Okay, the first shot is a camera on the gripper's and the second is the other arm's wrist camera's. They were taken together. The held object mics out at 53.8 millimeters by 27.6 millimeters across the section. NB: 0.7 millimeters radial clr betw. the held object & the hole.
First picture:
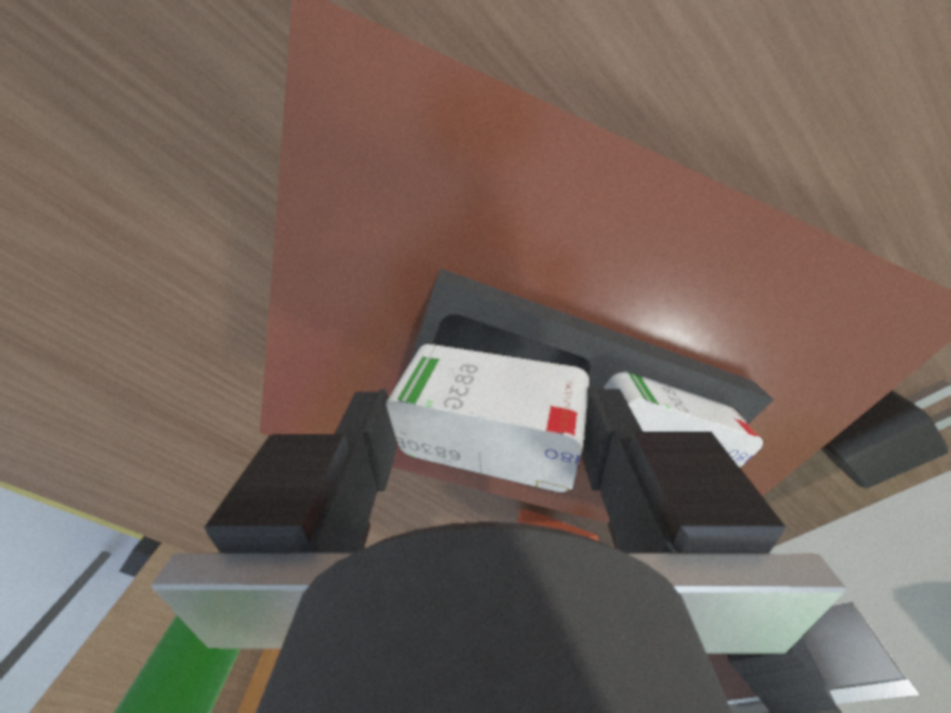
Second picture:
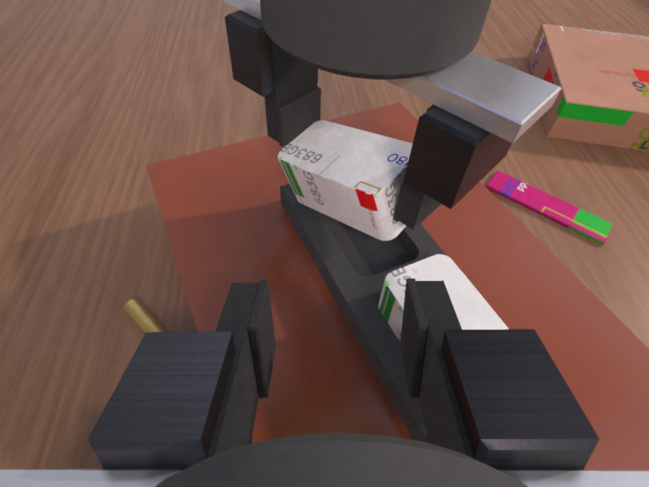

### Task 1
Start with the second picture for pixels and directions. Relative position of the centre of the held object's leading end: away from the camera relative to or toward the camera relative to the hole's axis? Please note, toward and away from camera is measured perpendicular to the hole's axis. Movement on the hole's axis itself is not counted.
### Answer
away

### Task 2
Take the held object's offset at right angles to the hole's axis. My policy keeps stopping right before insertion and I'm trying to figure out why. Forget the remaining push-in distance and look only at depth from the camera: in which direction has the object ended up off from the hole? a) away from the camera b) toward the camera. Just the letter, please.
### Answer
a

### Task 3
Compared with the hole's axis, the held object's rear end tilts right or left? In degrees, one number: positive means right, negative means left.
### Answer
-19

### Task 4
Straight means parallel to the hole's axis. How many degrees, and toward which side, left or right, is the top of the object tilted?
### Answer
19 degrees, left

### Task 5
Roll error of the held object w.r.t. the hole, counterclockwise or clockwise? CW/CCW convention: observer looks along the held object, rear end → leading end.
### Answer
counterclockwise

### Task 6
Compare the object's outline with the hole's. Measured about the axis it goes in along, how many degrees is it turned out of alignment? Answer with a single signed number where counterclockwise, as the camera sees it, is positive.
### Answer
+22 degrees

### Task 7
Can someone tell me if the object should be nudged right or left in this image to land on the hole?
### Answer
It should be nudged right.
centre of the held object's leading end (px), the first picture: (499, 386)
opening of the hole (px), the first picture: (506, 370)
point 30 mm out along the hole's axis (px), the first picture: (512, 429)
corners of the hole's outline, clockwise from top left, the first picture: (444, 309), (596, 361), (558, 421), (419, 379)
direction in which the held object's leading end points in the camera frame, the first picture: [0.29, -0.65, 0.70]
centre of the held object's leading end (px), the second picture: (358, 198)
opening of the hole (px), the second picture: (360, 219)
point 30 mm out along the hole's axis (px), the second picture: (368, 166)
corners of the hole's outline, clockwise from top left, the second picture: (303, 188), (359, 171), (424, 255), (361, 280)
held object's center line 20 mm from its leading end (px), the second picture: (346, 160)
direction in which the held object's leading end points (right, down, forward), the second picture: [0.29, 0.64, 0.71]
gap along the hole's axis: 10 mm
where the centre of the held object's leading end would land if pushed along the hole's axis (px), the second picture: (355, 215)
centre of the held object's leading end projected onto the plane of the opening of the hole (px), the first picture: (498, 369)

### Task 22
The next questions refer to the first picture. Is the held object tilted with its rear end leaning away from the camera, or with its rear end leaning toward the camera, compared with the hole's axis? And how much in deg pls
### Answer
away, 10°

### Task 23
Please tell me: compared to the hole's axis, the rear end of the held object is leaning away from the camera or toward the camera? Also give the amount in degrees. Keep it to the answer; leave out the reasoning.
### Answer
away, 10°

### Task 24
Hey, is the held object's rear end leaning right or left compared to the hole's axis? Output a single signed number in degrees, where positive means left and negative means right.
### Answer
+17

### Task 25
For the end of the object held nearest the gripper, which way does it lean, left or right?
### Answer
left
